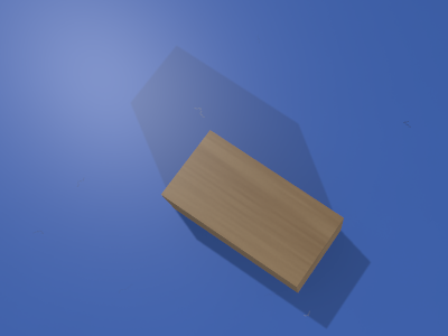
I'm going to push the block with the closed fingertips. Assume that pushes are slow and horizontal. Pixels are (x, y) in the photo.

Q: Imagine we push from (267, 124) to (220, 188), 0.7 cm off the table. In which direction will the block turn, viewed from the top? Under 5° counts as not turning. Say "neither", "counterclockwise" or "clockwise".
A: counterclockwise
